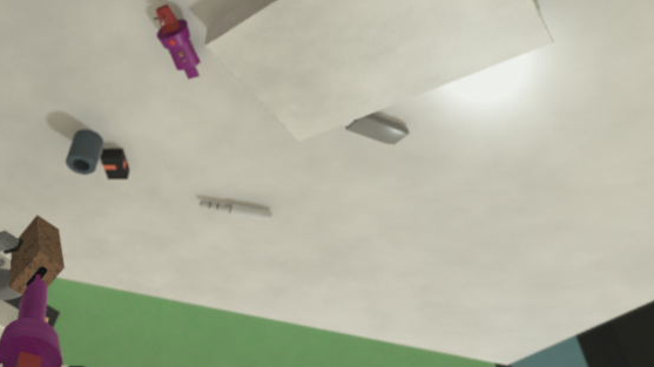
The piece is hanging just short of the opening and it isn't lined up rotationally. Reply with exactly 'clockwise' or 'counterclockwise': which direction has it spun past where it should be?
counterclockwise
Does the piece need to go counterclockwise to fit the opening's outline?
No
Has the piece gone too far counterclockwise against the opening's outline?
Yes
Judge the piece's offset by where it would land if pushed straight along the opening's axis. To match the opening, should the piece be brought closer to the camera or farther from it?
Farther
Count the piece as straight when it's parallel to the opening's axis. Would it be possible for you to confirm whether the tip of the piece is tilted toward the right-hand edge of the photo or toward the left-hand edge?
It is tilted toward the right-hand edge.
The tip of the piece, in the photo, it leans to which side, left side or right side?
right
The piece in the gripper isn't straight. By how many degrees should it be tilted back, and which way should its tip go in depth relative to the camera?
3°, tip toward the camera
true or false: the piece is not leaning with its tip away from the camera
false
